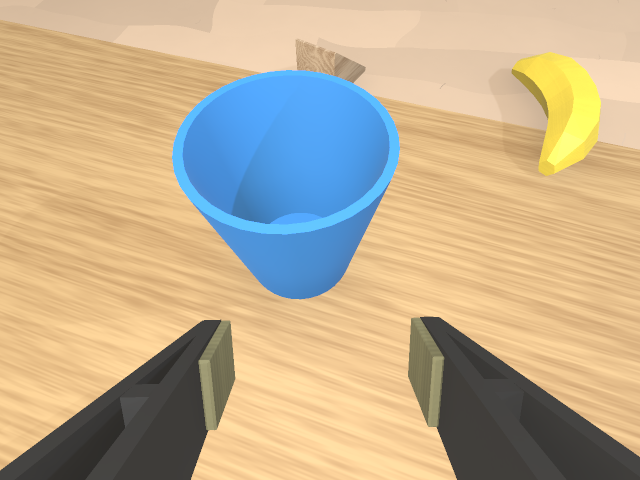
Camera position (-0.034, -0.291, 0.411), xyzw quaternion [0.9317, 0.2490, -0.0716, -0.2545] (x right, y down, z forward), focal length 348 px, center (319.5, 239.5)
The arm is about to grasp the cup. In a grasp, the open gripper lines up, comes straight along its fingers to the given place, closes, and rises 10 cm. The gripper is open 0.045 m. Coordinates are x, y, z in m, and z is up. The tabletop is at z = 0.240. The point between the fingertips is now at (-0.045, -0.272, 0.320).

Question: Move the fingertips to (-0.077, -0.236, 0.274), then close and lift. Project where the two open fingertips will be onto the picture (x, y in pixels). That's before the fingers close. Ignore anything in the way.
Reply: (249, 264) and (351, 262)

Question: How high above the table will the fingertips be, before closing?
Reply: 0.034 m

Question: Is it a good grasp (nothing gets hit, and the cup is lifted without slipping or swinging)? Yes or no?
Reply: No

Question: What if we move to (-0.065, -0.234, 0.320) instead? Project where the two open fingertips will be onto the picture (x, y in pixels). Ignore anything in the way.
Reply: (255, 210) and (395, 208)

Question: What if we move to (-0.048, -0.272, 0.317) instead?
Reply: (227, 347) and (396, 344)

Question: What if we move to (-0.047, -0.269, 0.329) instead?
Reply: (224, 324) and (411, 322)

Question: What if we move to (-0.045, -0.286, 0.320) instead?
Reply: (200, 398) and (387, 395)

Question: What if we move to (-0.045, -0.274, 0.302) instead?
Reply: (243, 369) and (393, 367)

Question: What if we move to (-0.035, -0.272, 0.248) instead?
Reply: (289, 402) and (394, 400)

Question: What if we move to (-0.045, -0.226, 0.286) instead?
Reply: (323, 267) and (435, 266)

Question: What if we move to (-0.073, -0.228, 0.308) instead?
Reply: (252, 211) and (376, 209)
